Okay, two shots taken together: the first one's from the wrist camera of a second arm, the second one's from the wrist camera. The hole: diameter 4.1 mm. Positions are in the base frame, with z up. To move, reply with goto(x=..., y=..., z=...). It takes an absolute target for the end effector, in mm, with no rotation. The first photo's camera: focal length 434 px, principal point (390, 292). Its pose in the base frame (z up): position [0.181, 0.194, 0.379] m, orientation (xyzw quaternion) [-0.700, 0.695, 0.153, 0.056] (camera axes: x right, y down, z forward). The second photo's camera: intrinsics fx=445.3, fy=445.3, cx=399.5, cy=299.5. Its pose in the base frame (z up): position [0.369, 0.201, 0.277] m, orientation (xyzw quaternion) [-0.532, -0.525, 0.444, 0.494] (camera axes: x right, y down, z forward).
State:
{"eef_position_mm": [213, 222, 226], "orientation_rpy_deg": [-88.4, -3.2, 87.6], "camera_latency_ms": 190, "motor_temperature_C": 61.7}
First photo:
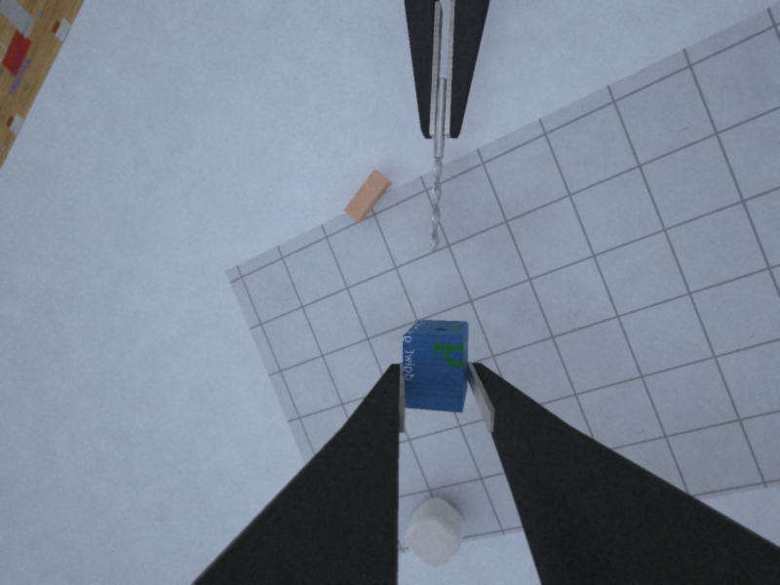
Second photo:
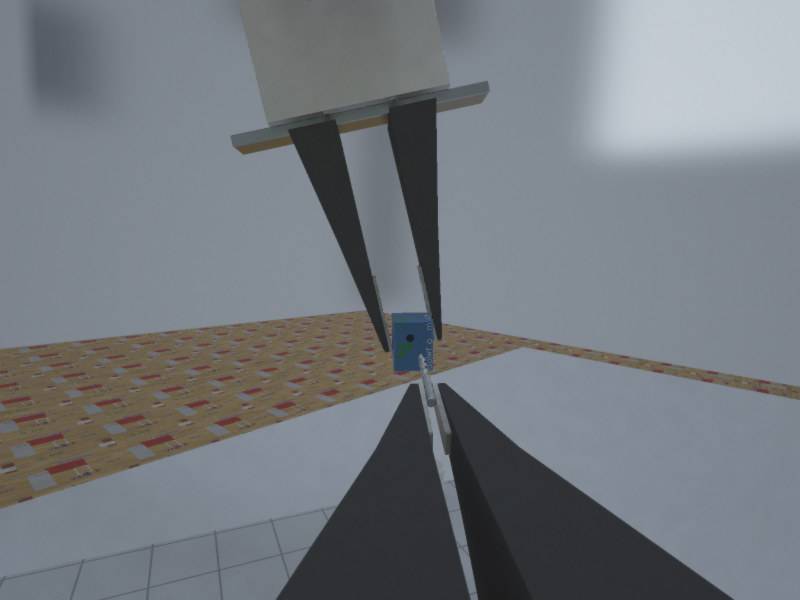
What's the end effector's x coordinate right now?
213

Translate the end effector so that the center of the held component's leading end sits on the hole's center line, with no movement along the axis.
goto(x=213, y=219, z=229)
